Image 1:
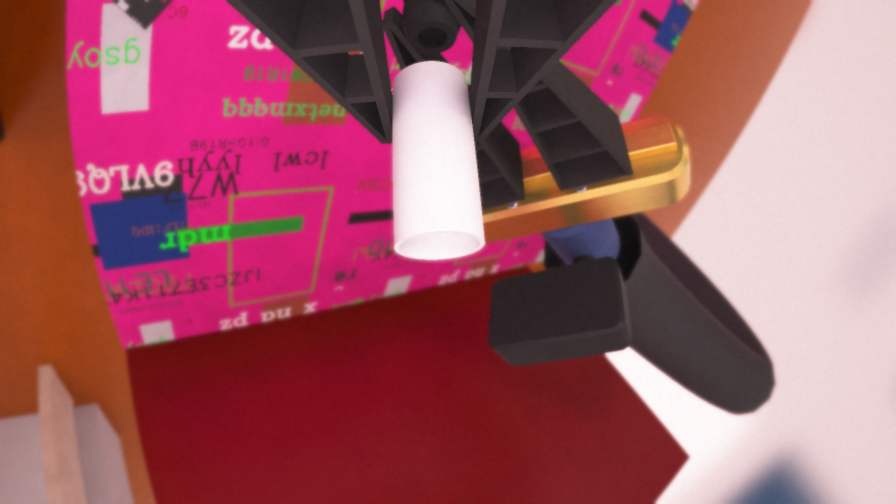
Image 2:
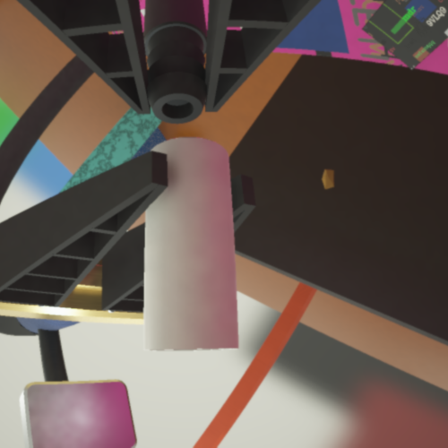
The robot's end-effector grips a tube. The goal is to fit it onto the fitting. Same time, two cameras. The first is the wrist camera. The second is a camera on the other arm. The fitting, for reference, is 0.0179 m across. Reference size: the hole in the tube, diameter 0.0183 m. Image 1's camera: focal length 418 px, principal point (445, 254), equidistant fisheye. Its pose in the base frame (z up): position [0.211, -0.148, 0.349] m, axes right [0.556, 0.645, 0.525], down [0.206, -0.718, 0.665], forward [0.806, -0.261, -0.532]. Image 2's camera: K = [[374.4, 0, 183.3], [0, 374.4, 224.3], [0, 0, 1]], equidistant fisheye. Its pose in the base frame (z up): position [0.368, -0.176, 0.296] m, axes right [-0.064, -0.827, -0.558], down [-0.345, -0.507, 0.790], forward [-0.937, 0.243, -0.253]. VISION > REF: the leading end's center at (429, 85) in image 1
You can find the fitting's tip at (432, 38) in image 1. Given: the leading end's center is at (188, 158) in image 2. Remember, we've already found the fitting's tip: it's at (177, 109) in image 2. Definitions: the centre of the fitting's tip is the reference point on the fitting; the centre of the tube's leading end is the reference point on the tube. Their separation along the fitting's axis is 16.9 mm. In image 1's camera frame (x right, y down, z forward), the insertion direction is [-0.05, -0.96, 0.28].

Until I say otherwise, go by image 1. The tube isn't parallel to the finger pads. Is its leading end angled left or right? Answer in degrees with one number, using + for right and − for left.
-1

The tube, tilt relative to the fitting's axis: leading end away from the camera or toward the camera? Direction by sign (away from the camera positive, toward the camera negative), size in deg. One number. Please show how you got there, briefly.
Leading end at (429, 85)
30 mm back along its center line: (435, 180)
If it were straight, that would be at (433, 181)
The difference has a component of 0.9 px toward the camera
At about 1.82 px/mm, that's 0.9 / 1.82 = 0.5 mm
Its tail end leans asin(0.5 / 30) = 1° that way, so its leading end points away from the camera
Final answer: 1

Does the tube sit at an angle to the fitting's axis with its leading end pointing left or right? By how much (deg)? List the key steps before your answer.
Leading end at (429, 85)
30 mm back along its center line: (435, 180)
If it were straight, that would be at (433, 181)
The difference has a component of 2.0 px right
At about 4.14 px/mm, that's 2.0 / 4.14 = 0.5 mm
Its tail end leans asin(0.5 / 30) = 1° that way, so its leading end points left
Final answer: left, 1°

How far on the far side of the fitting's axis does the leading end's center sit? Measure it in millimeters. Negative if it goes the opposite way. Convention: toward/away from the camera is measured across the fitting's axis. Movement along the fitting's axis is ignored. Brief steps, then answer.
Image 1: leading end at (429, 85), fitting at (432, 38)
Image 2: leading end at (188, 158), fitting at (177, 109)
Let g be the gap along the axis, d the offset away from image 1's camera, and s the offset to the right in image 1
s ≈ -1.3 mm
In image 1 it looks 13.3 mm out along the axis: 0.7 g + 0.72 d + 0.01 s = 13.3
In image 2 it looks 12.6 mm out along the axis: 0.79 g - 0.53 d - 0.31 s = 12.6
Solving: g = 16.9 mm, d = 2.1 mm
Final answer: 2.1
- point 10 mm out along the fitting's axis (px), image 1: (433, 62)
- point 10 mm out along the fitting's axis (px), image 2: (178, 138)
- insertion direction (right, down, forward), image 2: [-0.03, -0.94, 0.35]
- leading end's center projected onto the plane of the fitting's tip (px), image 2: (185, 106)
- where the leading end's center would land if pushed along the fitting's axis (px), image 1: (428, 43)
